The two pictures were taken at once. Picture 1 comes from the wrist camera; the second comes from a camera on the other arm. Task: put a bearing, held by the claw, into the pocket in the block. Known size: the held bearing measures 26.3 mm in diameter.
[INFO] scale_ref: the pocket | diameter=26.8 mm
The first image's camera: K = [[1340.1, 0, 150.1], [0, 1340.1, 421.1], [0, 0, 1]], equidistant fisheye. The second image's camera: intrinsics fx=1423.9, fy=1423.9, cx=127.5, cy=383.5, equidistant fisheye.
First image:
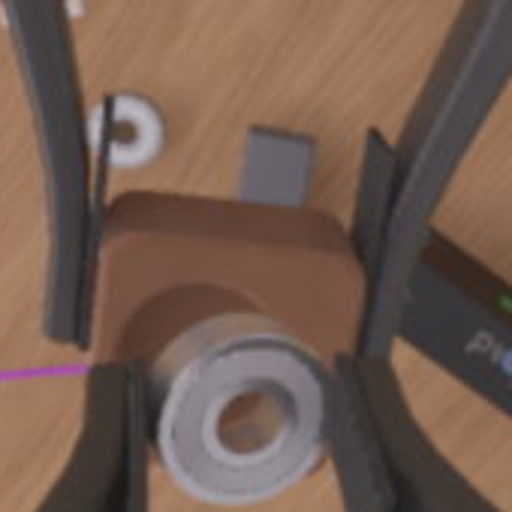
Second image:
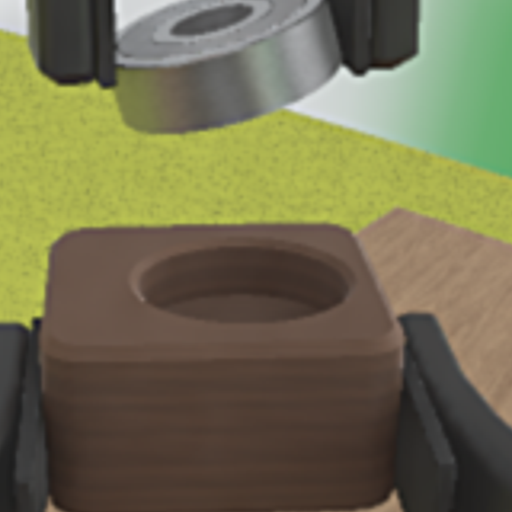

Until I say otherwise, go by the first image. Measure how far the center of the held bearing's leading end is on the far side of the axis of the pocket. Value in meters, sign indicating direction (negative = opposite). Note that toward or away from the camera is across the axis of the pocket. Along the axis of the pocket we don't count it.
-0.0069

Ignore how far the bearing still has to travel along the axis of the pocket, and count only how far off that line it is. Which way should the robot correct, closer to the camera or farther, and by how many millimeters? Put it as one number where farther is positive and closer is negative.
+6.9 mm

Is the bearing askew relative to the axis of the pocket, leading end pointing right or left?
left

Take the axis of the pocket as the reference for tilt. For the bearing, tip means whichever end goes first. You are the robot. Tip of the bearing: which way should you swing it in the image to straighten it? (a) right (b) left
a

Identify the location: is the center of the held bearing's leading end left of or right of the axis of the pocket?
right

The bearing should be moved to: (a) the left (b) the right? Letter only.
a
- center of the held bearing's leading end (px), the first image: (229, 398)
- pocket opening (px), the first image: (199, 361)
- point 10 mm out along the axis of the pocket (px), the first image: (201, 389)
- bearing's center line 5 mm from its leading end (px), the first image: (241, 413)
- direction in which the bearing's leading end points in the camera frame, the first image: [-0.28, -0.44, 0.85]
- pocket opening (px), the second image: (242, 277)
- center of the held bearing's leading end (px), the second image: (230, 85)
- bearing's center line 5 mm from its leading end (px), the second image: (218, 45)
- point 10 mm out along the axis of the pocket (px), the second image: (243, 202)
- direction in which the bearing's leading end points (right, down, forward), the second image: [0.29, 0.83, 0.48]
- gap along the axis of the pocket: 0.0270 m
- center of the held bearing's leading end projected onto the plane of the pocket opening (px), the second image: (229, 301)
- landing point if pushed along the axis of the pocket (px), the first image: (219, 320)

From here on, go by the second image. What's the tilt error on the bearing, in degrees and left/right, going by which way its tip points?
15° right
